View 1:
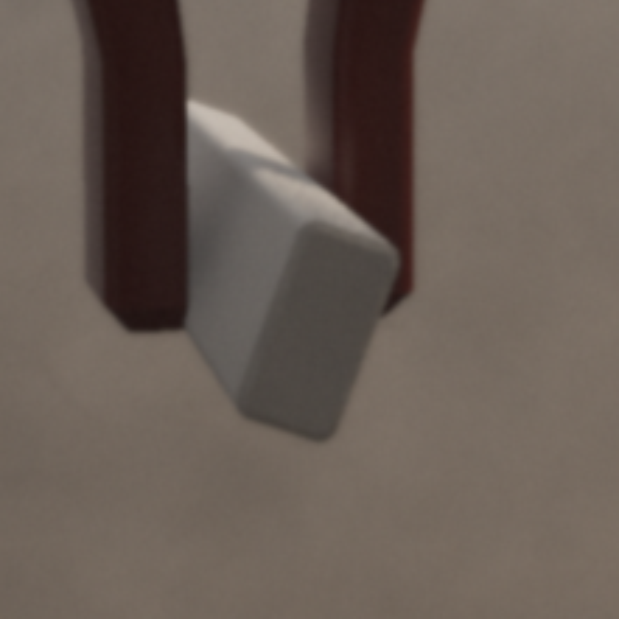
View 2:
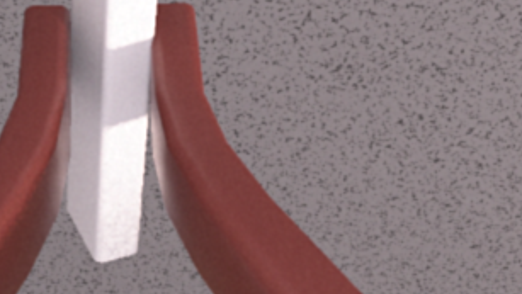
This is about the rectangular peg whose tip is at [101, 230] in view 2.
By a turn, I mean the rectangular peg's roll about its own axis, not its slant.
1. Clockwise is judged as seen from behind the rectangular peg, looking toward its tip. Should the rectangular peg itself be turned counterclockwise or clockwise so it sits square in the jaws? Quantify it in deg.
Clockwise, 22°

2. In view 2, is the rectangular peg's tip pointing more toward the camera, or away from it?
Away

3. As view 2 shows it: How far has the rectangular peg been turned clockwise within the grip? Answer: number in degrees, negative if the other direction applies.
-22
